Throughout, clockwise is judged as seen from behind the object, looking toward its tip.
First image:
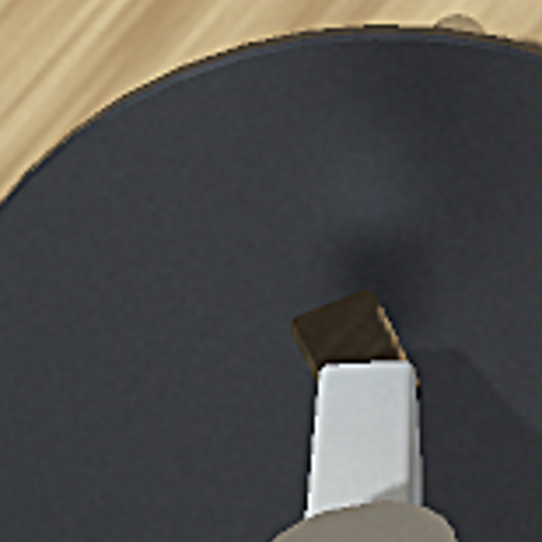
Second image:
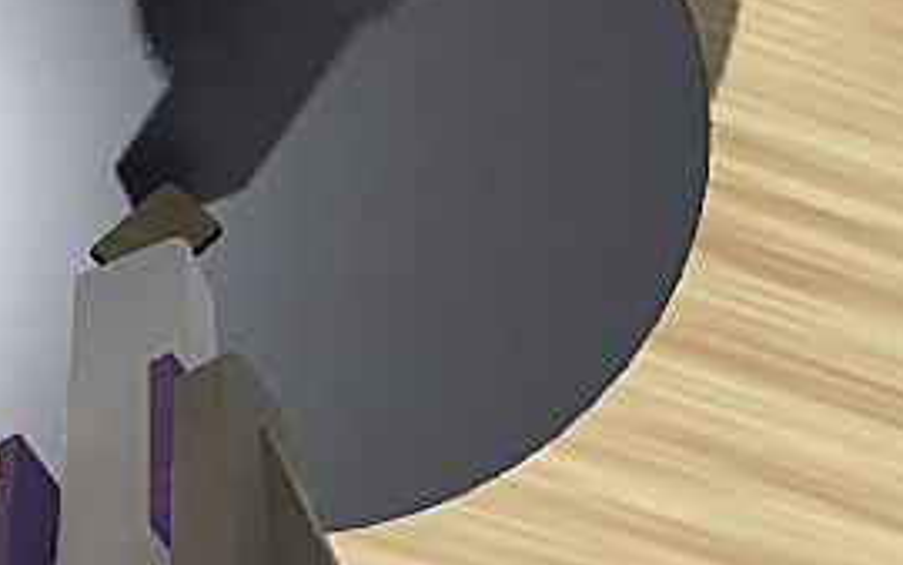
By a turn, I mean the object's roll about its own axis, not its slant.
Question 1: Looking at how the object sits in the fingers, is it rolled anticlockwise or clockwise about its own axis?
Clockwise
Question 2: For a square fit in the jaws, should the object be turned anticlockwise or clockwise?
Anticlockwise
